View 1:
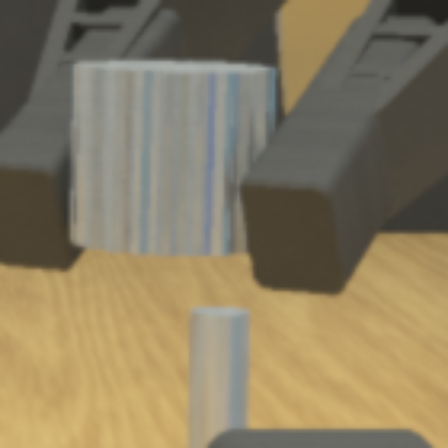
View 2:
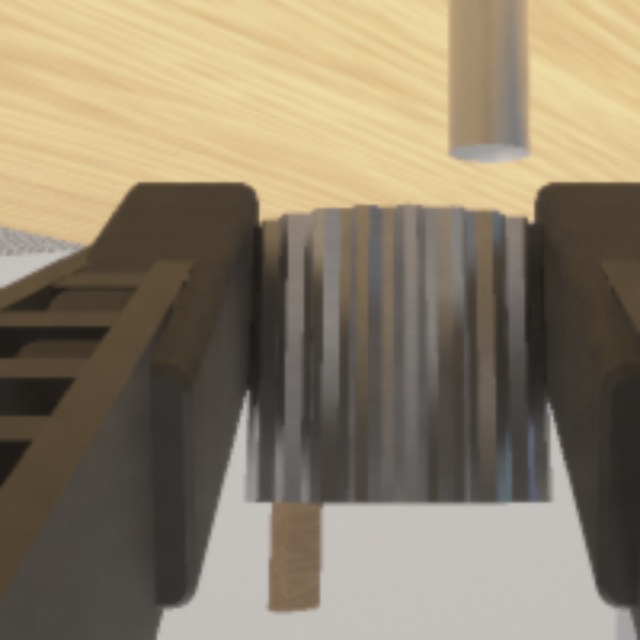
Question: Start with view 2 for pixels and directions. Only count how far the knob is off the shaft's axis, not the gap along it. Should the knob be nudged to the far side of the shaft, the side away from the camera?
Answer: Yes

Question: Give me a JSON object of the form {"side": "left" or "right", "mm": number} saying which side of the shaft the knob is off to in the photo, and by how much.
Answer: {"side": "left", "mm": 7}

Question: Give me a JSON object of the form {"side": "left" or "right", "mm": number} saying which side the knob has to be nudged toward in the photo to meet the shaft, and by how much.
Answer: {"side": "right", "mm": 7}
